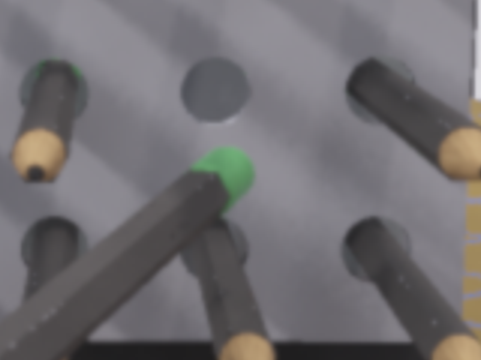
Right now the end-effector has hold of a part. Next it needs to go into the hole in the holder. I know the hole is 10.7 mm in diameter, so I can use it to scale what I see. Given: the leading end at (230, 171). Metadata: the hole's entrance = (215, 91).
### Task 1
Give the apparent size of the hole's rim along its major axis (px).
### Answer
70

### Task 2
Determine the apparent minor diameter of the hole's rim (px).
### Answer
68

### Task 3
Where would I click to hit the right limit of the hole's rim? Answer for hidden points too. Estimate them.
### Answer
(250, 92)

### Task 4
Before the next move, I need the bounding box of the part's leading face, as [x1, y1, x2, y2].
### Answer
[211, 151, 249, 190]

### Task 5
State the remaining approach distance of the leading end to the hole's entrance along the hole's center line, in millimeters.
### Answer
Unclear from nearly end-on: roughly 29 to 58 mm. A look from the side would settle it.

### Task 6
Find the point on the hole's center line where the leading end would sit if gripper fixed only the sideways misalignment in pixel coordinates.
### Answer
(236, 129)

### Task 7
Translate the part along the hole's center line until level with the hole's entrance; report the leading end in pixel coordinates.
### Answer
(210, 127)

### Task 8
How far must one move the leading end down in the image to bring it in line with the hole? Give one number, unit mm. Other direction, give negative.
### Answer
-6

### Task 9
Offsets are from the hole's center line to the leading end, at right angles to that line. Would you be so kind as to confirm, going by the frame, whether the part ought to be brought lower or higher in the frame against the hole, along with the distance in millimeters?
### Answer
Higher, 6 mm

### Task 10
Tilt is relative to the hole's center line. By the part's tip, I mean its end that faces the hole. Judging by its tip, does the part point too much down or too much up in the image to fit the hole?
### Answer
up

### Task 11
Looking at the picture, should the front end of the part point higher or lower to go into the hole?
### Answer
lower

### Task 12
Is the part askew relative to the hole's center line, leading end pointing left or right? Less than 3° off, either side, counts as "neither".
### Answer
Right

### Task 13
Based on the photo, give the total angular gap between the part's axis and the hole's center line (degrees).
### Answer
22
